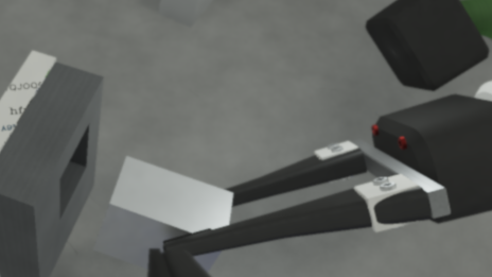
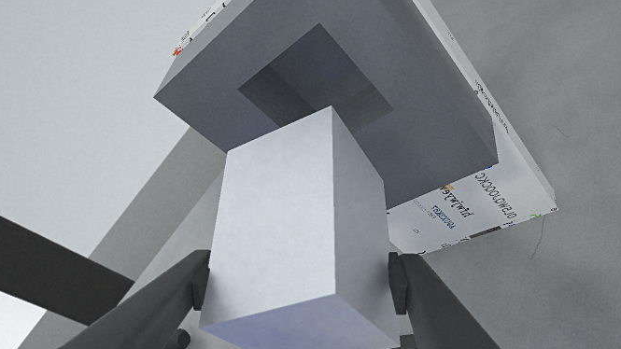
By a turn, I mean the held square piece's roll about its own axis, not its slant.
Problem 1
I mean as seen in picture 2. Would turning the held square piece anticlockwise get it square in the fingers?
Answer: No
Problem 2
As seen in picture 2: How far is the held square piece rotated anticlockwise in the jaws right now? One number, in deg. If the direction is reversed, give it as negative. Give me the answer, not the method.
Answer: 28
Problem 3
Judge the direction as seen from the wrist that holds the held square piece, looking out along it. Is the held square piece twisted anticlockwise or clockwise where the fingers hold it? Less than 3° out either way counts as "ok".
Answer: Anticlockwise
